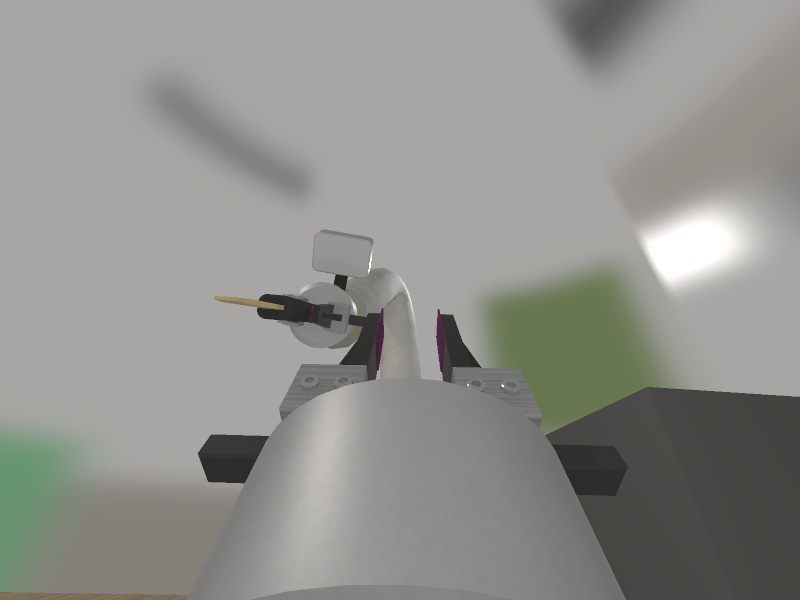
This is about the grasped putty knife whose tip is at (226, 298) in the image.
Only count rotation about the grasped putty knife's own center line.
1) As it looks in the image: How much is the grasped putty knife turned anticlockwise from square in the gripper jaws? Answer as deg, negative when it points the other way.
4
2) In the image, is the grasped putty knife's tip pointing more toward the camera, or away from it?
Toward
